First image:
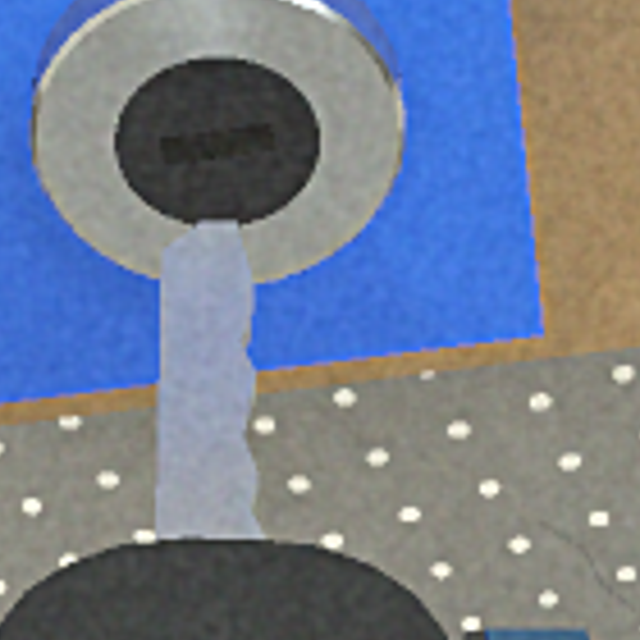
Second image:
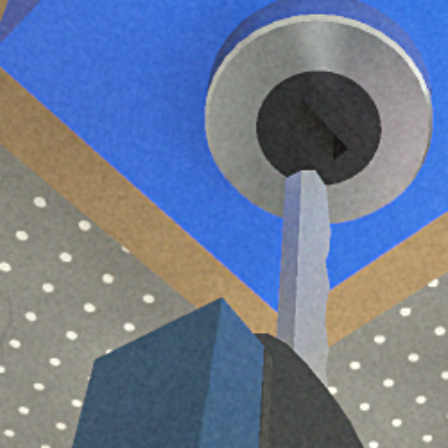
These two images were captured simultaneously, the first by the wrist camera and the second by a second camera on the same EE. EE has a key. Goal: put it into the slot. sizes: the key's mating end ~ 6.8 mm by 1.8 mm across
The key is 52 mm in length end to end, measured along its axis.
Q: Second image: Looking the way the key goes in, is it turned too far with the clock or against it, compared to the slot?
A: With it
